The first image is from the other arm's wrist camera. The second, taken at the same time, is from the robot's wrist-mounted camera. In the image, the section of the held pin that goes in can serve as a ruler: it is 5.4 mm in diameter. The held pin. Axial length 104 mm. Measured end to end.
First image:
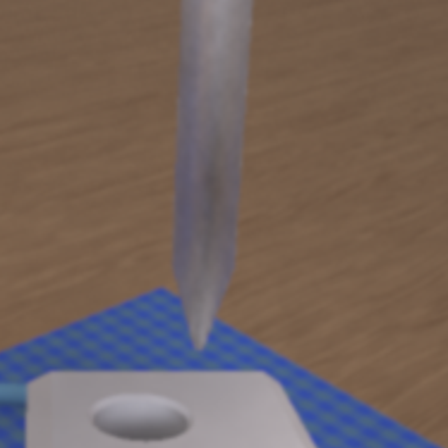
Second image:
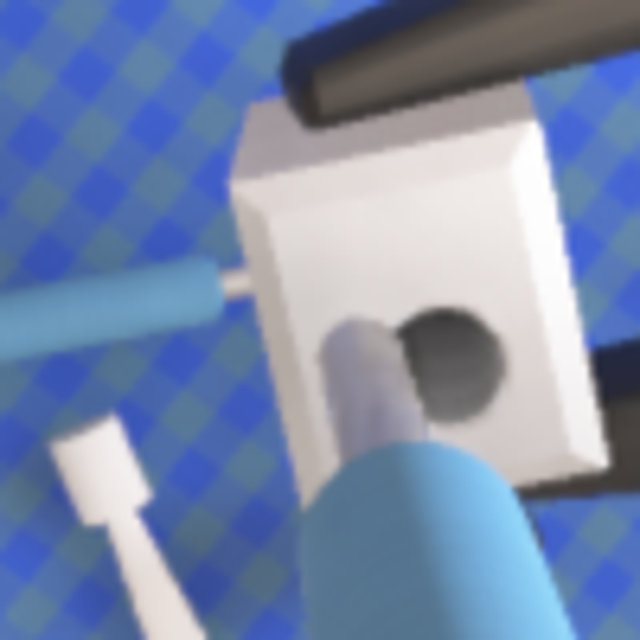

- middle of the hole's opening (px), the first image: (140, 416)
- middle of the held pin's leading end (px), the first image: (198, 347)
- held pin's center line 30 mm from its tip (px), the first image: (216, 7)
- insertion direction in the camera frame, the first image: [0.00, 0.93, 0.36]
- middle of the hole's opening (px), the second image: (443, 368)
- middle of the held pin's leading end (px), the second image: (350, 322)
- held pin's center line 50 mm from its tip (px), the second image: (431, 616)
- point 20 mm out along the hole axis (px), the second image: (451, 463)
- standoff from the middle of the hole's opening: 4.4 mm
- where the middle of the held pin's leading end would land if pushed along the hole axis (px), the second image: (351, 305)
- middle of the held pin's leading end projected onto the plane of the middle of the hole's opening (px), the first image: (195, 391)

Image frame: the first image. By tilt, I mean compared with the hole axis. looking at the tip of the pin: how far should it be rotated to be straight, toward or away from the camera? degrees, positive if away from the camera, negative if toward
-5°

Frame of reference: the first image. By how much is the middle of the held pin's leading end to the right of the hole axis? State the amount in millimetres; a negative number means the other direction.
4.8

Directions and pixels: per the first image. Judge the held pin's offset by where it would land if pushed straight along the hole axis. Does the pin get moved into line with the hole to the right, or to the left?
left

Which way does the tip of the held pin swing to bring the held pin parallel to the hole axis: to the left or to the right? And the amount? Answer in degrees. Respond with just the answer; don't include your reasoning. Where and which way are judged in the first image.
left, 1°

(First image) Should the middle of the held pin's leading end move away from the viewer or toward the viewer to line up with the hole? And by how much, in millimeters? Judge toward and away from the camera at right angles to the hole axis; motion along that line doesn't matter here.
toward, 6.1 mm
